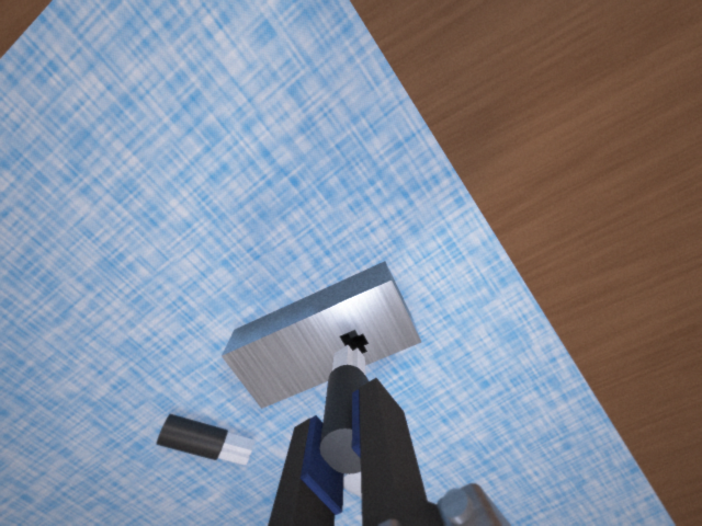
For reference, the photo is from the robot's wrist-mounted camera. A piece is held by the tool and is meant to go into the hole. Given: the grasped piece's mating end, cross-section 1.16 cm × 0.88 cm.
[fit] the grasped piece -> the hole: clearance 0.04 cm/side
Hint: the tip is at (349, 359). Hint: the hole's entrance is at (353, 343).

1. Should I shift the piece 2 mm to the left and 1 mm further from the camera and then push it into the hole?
Not yet. That move goes the wrong way. Tilt the piece's rear end 2° to the right and 6° further from the camera, pivoting on its tip. Roll it 10° clockwise, as seen from its rear end. Shift the piece 2 mm to the right and 1 mm further from the camera. Then slide it straight in.
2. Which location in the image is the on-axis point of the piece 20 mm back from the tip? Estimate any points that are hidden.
(348, 391)
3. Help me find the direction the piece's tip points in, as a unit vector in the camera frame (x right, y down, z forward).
[0.01, -0.29, 0.96]
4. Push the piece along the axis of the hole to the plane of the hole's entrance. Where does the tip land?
(348, 343)
